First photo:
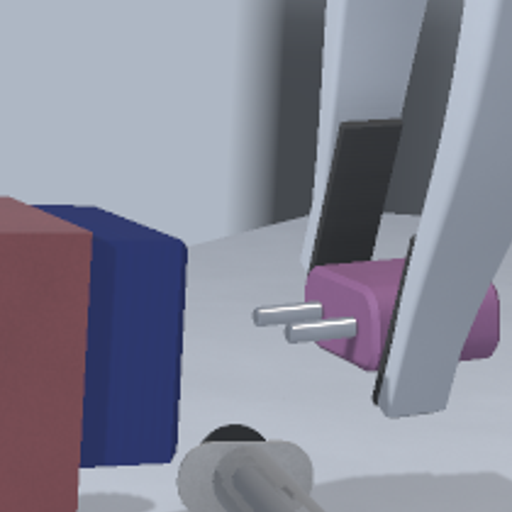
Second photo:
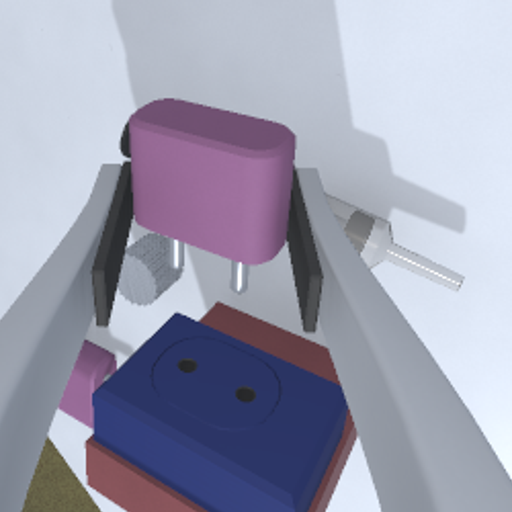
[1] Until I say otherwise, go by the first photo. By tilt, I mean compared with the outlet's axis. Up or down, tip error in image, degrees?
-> Down 5°
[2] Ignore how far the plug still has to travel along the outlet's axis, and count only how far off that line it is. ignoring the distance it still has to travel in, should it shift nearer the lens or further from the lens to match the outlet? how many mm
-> nearer the lens, 5.6 mm
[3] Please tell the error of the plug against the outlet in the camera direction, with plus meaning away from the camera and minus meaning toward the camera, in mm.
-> +5.6 mm
